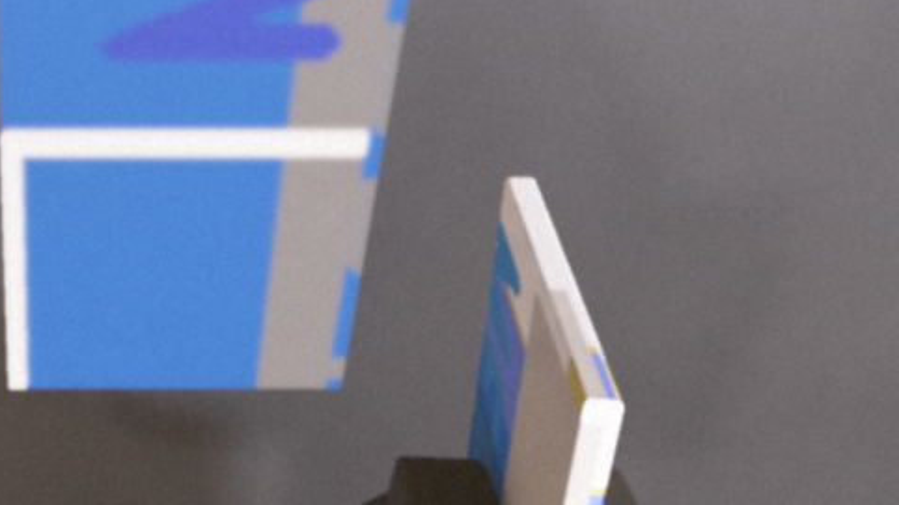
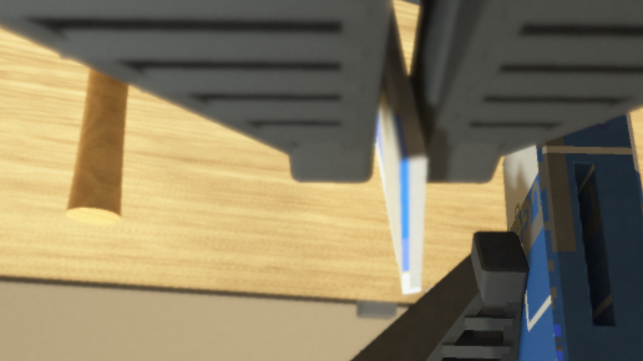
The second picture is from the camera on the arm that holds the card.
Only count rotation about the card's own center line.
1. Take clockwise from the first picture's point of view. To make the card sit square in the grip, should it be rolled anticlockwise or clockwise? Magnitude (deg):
8° anticlockwise

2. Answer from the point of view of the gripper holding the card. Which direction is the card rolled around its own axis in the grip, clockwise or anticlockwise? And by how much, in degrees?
8° anticlockwise
